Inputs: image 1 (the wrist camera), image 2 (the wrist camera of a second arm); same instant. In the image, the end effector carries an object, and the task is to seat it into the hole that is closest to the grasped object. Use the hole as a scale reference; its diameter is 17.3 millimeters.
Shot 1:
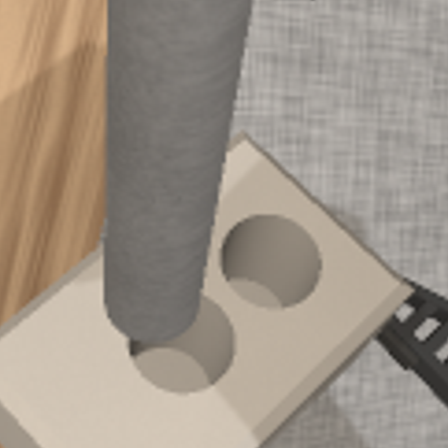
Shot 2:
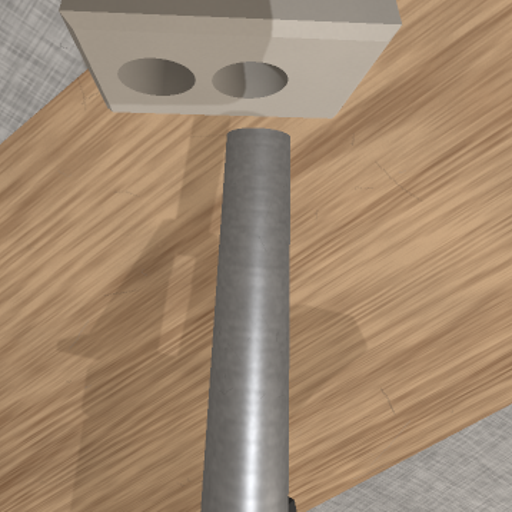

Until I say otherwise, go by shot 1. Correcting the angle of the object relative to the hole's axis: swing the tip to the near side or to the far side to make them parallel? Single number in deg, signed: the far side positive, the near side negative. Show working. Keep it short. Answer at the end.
Tip at (152, 299)
50 mm back along its center line: (172, 82)
If it were straight, that would be at (192, 129)
The difference has a component of 41.2 px to the far side
At about 7.83 px/mm, that's 41.2 / 7.83 = 5.3 mm
Its back end leans asin(5.3 / 50) = 6° that way, so its tip points to the near side
Answer: 6

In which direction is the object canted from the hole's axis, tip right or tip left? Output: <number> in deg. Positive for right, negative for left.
4

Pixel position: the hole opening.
(182, 340)

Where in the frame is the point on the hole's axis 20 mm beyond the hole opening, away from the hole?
(197, 294)

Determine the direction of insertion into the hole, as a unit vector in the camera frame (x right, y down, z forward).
[-0.13, 0.44, 0.89]

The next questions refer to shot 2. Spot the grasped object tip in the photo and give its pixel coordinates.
(258, 136)

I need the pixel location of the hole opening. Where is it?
(249, 81)

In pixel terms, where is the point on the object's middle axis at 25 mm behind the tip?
(253, 257)

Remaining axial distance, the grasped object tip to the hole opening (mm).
11.0 mm

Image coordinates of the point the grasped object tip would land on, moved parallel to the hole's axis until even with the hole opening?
(257, 93)

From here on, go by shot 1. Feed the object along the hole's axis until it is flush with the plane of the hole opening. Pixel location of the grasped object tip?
(146, 324)

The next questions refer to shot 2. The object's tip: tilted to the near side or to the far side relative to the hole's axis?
near side

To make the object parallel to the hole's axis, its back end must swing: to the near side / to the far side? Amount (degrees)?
near side, 6 degrees

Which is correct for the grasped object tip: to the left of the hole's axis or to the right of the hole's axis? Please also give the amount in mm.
right, 1.6 mm

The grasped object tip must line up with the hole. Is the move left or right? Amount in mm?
left, 1.6 mm
